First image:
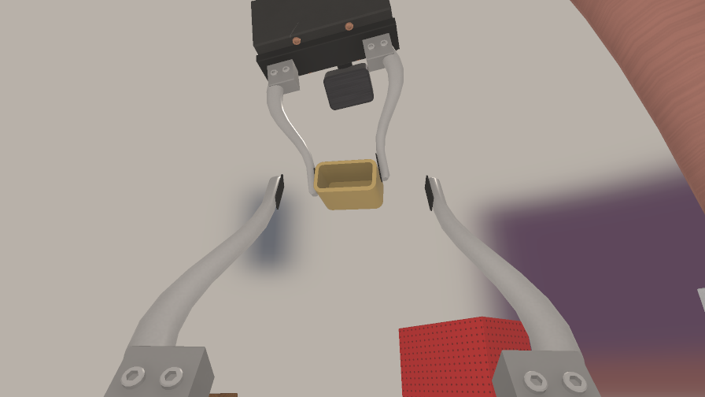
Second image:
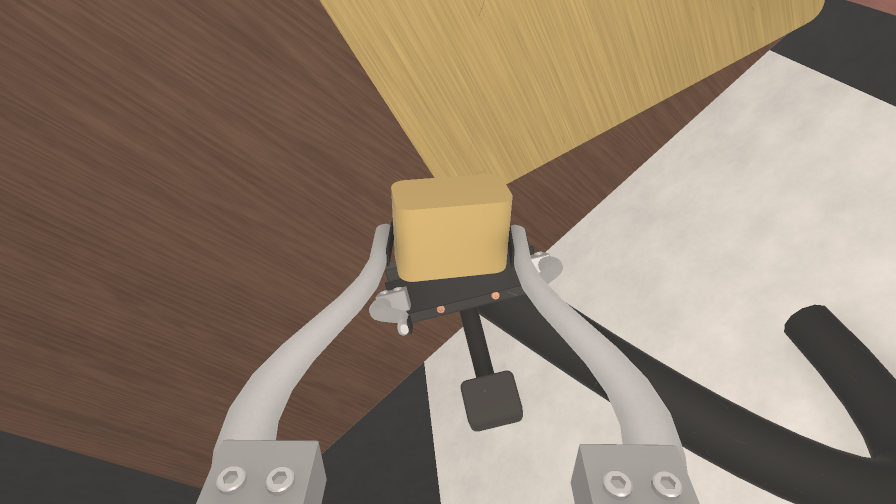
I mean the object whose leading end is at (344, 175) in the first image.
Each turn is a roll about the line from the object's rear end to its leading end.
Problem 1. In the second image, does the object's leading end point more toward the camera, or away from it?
away
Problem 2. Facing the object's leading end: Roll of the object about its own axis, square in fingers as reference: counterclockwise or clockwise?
clockwise
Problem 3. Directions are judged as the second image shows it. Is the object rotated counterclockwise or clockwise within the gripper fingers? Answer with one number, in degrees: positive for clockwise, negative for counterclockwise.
-11
